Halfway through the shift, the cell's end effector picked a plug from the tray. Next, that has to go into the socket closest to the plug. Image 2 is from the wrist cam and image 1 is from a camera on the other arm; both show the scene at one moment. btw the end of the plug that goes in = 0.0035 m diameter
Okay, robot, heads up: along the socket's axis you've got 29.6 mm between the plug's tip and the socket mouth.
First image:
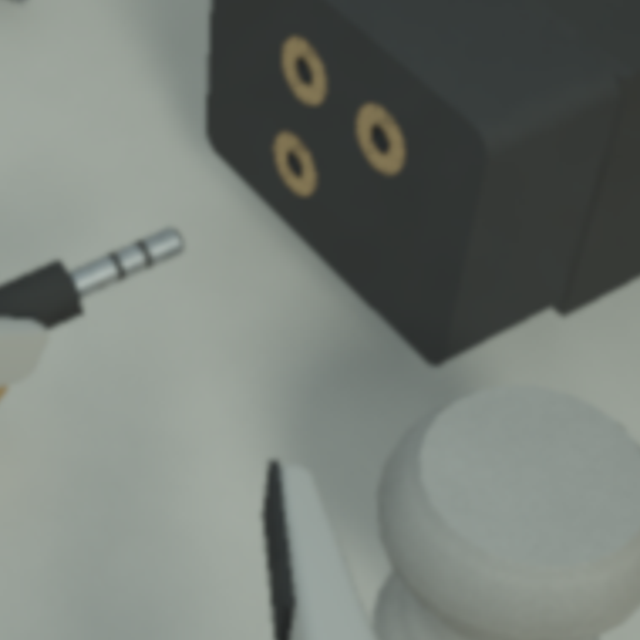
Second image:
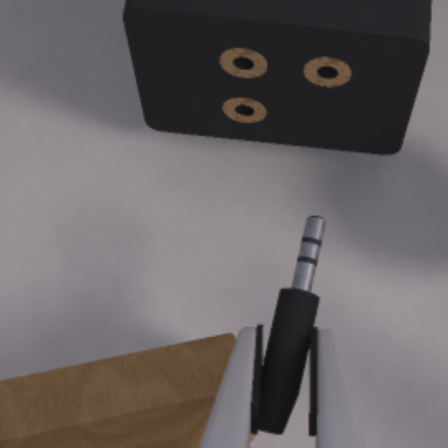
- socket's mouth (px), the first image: [380, 139]
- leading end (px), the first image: [179, 238]
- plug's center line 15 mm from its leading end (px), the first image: [62, 290]
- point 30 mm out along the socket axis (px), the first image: [174, 231]
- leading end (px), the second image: [316, 218]
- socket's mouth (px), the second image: [327, 72]
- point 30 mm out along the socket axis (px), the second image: [313, 217]
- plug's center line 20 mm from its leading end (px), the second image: [292, 328]
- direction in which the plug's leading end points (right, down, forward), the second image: [0.21, -0.95, 0.24]
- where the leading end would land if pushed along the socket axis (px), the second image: [330, 75]
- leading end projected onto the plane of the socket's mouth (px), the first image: [382, 147]
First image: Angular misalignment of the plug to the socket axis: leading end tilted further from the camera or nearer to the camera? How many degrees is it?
10.0° nearer
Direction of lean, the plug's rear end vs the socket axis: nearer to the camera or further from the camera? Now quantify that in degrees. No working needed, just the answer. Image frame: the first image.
10.0° further
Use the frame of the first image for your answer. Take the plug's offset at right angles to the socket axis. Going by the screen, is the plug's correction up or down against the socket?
The correction is up on the screen.
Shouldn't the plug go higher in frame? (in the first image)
Yes
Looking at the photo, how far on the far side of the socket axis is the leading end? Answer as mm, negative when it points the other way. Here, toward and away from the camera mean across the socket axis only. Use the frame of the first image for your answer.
0.2
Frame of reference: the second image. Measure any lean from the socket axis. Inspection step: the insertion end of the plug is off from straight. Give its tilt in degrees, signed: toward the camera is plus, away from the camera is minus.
7.3°
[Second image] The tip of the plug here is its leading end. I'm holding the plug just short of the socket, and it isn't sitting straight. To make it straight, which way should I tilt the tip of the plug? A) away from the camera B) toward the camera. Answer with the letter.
A
